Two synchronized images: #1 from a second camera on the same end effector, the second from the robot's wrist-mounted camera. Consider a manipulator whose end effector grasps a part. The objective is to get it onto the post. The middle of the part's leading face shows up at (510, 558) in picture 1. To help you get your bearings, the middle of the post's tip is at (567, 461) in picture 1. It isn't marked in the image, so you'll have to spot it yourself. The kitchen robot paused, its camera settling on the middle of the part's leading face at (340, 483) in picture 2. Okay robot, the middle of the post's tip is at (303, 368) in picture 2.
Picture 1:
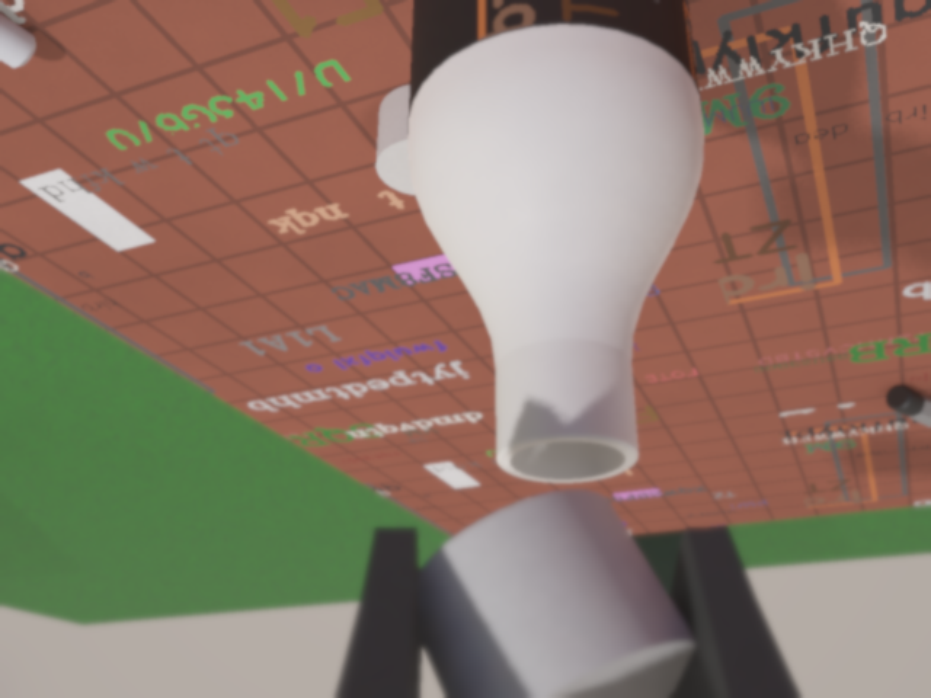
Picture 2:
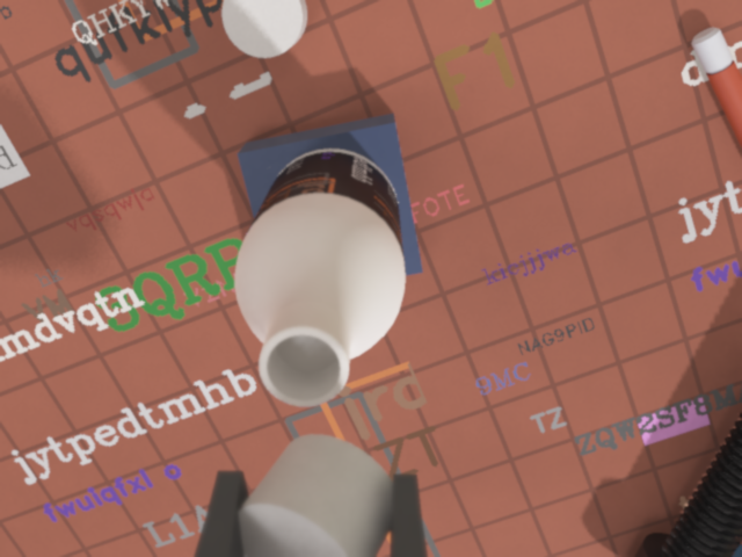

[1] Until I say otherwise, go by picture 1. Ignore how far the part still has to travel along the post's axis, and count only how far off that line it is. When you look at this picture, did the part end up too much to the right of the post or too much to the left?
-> left

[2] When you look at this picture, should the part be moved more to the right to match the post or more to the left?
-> right

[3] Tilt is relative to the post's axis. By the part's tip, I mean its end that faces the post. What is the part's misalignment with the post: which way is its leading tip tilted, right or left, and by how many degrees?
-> Left, 25.4 degrees

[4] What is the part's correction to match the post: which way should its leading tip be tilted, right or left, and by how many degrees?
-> Right, 25.4 degrees

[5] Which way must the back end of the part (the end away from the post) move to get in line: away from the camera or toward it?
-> Away from the camera

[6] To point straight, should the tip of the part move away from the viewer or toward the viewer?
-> toward

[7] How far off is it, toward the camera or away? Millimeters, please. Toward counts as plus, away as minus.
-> +13.6 mm
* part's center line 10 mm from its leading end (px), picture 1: (561, 657)
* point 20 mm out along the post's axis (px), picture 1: (575, 651)
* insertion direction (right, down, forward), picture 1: [0.01, -0.90, 0.44]
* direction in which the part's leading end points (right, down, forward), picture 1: [-0.41, -0.71, 0.58]
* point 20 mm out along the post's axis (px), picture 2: (291, 432)
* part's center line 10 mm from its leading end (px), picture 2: (310, 530)
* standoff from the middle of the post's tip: 13.9 mm
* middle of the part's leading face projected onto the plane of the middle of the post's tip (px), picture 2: (344, 435)
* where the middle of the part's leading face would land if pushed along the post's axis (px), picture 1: (508, 416)

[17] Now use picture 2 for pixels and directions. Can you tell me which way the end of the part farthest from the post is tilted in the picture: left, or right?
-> Left
